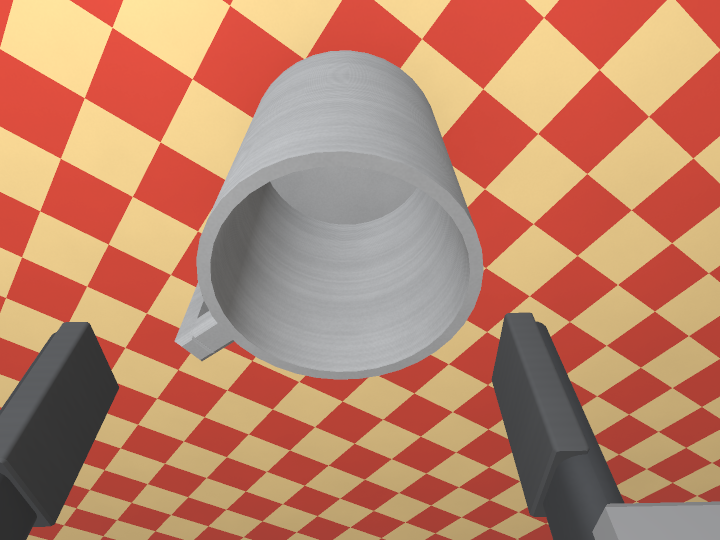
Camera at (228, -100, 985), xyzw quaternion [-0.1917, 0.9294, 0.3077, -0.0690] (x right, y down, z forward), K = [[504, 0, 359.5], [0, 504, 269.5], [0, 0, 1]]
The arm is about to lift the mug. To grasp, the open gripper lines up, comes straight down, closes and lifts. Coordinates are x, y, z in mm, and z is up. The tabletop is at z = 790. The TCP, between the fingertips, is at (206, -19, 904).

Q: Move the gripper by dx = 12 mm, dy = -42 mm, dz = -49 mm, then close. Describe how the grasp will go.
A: A finger catches its edge, and pushes it aside.
